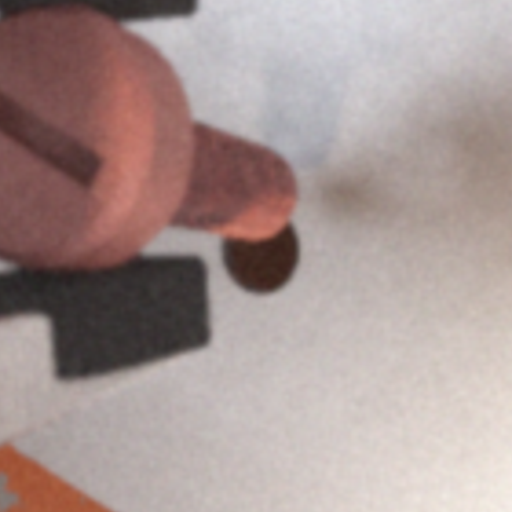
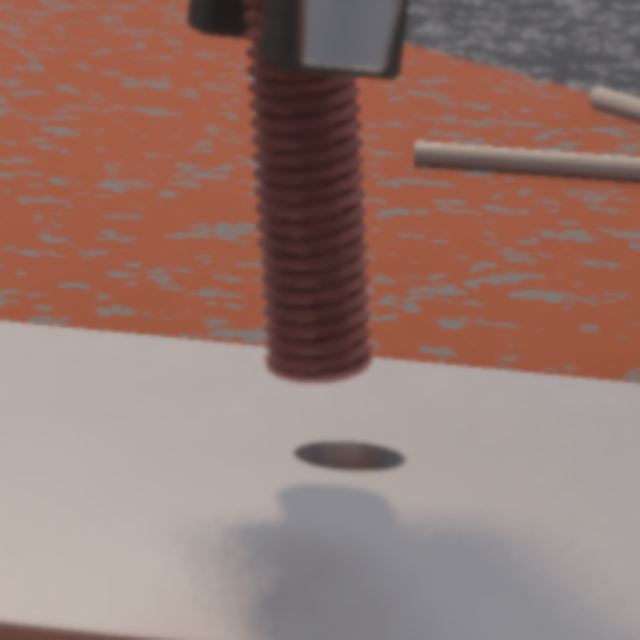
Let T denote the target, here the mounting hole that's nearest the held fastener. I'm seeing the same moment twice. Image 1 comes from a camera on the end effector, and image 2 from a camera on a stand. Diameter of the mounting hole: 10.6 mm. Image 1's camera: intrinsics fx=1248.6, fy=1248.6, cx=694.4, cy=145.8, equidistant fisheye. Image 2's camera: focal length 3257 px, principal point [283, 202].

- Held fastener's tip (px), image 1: [256, 192]
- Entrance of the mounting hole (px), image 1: [259, 249]
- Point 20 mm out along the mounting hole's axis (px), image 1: [167, 258]
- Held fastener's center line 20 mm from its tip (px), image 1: [181, 172]
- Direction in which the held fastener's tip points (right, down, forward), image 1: [0.00, 0.12, 0.99]
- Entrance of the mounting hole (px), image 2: [349, 456]
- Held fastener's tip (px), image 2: [319, 365]
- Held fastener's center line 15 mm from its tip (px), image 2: [310, 208]
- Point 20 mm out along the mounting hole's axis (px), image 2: [363, 246]
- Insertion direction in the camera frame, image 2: [-0.06, 0.98, 0.19]
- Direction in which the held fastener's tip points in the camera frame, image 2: [0.05, 0.95, 0.31]
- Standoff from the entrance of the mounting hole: 10.4 mm
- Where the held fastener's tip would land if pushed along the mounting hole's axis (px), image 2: [312, 476]
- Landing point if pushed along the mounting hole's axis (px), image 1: [299, 192]
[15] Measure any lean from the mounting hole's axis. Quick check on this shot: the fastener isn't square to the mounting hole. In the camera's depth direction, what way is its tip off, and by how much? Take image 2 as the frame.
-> Away from the camera, 7°
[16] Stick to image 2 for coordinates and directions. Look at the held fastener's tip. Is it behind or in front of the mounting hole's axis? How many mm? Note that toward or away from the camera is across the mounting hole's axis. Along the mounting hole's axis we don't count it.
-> 7.7 mm in front
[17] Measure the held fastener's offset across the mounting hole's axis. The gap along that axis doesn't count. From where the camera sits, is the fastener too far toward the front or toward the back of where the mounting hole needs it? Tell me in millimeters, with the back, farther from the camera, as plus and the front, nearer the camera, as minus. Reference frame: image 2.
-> -7.7 mm
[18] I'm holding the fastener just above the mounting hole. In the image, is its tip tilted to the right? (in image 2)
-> Yes
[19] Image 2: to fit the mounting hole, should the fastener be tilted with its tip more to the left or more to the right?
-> left
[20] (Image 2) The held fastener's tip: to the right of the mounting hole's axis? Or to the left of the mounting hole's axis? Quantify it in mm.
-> 3.3 mm left
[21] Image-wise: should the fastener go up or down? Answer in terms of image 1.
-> Down
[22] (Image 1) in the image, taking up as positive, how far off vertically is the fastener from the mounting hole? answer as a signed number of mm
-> +6.2 mm
